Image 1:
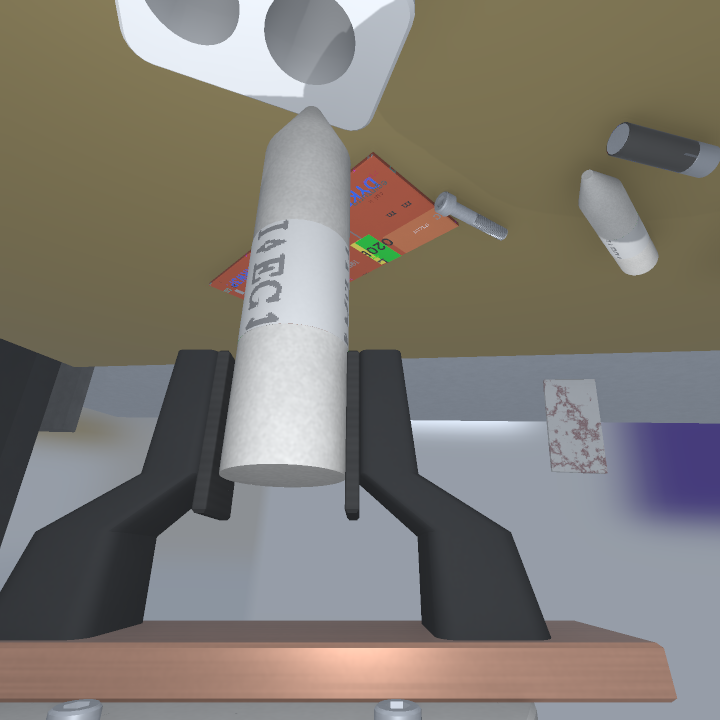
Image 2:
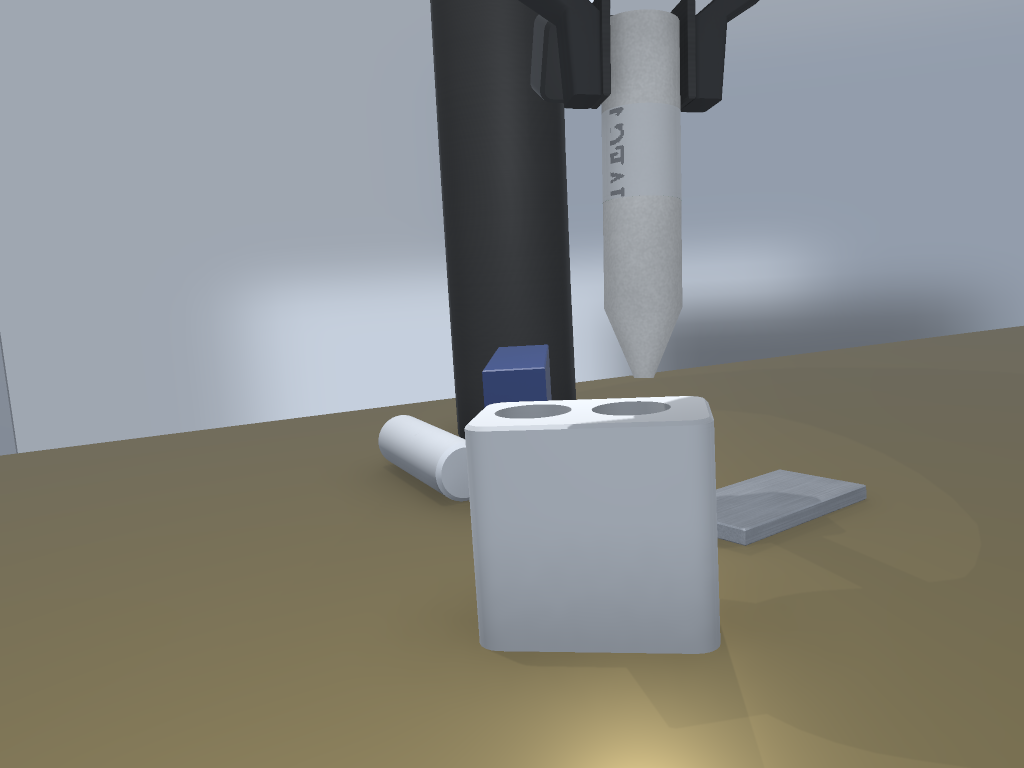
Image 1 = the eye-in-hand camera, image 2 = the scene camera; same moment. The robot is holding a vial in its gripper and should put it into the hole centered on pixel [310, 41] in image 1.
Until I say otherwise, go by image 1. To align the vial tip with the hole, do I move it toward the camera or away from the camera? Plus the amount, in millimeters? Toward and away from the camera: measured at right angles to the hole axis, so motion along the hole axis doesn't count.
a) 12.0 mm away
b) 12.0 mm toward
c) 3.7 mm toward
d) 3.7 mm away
b
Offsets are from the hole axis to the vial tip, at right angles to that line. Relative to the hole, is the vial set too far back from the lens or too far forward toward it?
Too far back from the lens, 12.0 mm.
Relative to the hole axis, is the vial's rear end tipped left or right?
Right
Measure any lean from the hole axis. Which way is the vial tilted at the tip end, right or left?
Left
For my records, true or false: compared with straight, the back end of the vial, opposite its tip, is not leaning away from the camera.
True
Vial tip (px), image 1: x=312, y=115
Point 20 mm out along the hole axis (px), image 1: x=301, y=97
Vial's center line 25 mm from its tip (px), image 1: x=307, y=180
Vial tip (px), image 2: x=643, y=377
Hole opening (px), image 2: x=631, y=408
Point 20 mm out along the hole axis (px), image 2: x=628, y=340
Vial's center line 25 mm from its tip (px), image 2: x=642, y=287
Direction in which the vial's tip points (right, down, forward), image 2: [0.02, 1.00, 0.03]
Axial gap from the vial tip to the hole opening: 10.5 mm
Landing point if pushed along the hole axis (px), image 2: x=645, y=415
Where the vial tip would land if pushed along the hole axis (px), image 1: x=316, y=88
